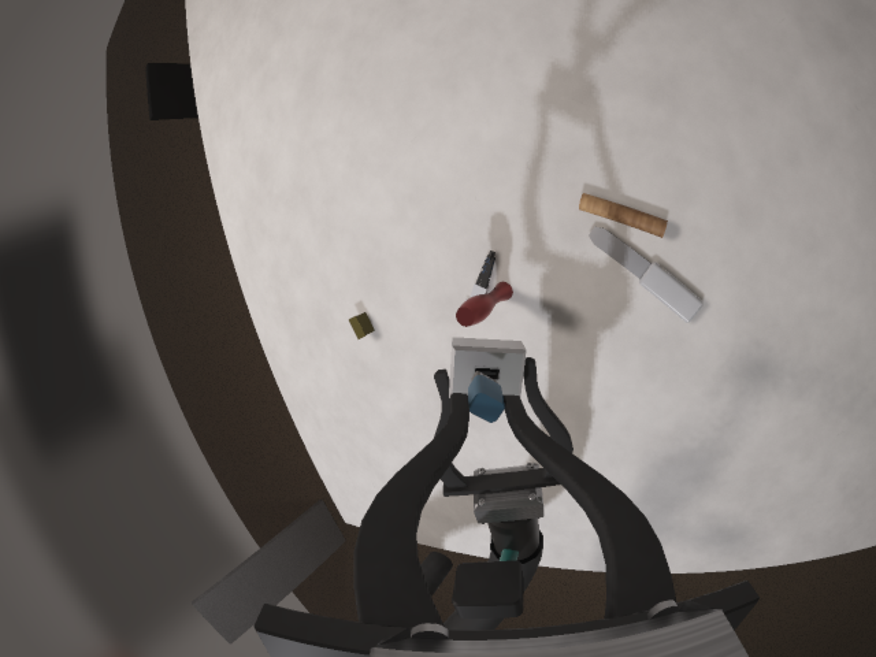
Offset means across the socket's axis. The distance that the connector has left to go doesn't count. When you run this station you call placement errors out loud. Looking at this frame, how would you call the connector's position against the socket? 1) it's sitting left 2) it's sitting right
1
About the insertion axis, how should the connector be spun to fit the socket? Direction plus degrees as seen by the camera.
CCW 26°
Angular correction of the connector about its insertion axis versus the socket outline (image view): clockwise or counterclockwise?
counterclockwise
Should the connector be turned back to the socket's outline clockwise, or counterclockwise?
counterclockwise
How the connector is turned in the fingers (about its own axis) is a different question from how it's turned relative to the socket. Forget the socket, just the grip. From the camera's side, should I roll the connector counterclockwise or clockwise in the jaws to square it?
counterclockwise
